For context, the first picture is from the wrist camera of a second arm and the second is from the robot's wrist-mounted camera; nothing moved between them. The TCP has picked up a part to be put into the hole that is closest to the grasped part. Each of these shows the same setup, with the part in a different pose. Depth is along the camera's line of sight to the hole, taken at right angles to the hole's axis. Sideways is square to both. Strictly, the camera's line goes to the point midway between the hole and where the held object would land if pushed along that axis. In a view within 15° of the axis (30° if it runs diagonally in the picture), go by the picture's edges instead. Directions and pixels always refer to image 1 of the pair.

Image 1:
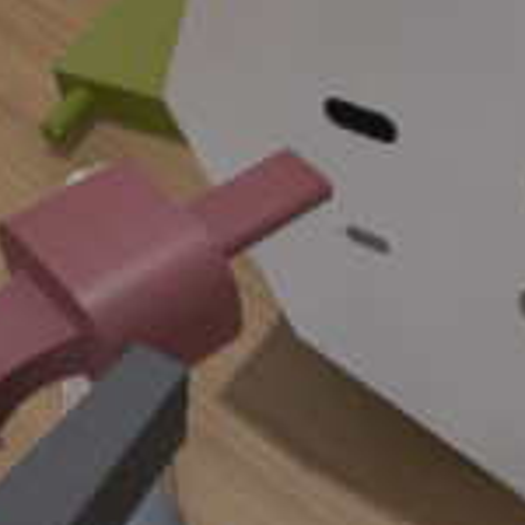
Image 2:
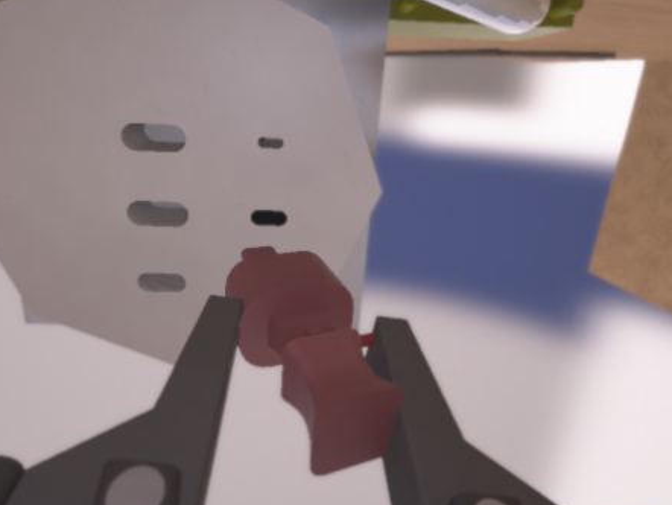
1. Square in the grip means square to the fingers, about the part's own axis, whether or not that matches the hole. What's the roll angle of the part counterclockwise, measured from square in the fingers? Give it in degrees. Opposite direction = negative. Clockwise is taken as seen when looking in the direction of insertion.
+6

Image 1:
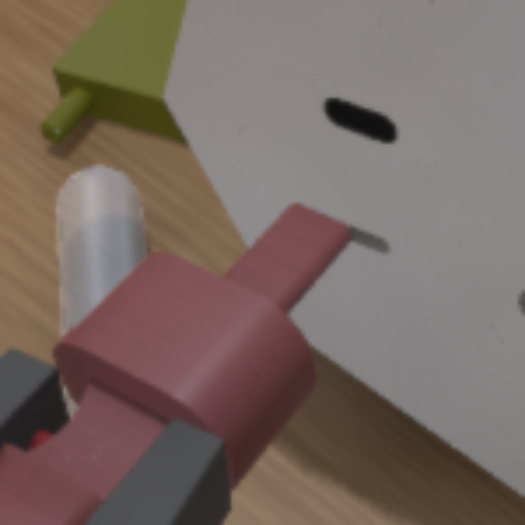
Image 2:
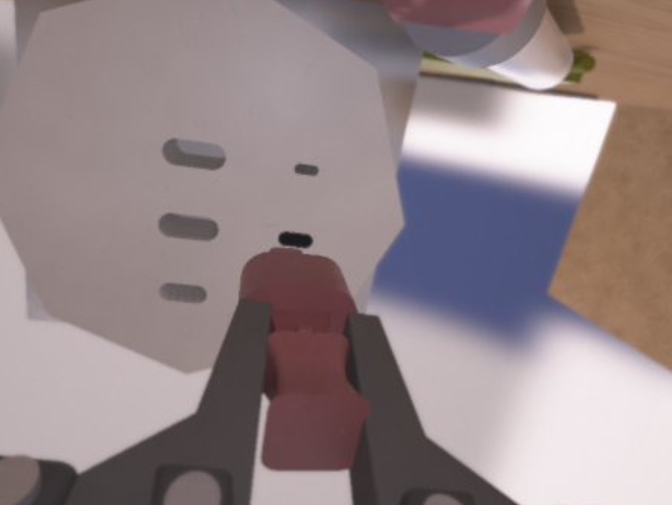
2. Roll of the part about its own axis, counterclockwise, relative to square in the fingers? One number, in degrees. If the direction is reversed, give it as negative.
+1

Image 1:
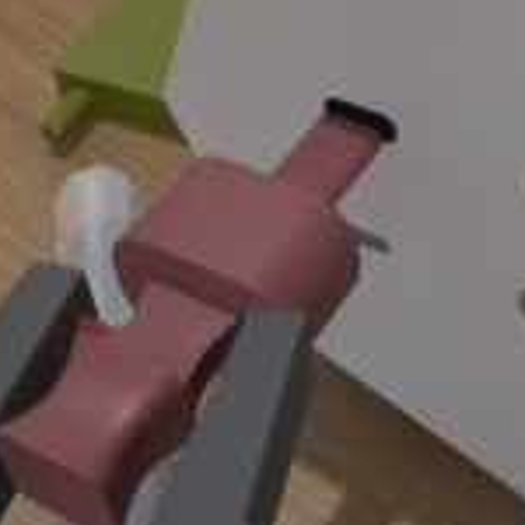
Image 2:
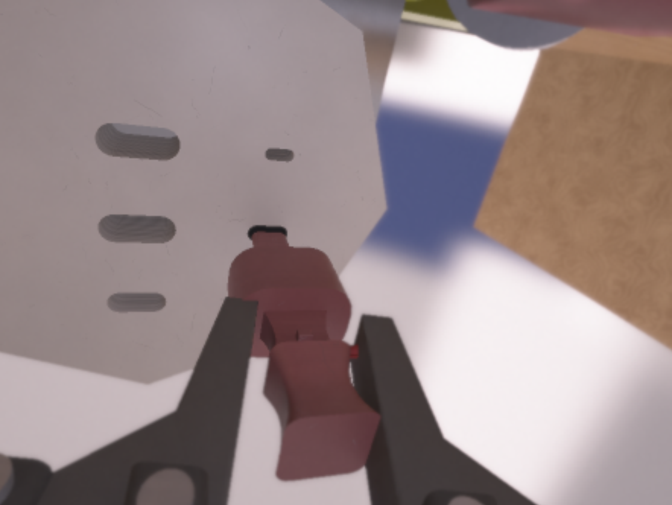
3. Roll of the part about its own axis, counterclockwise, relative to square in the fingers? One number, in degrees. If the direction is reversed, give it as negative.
-1
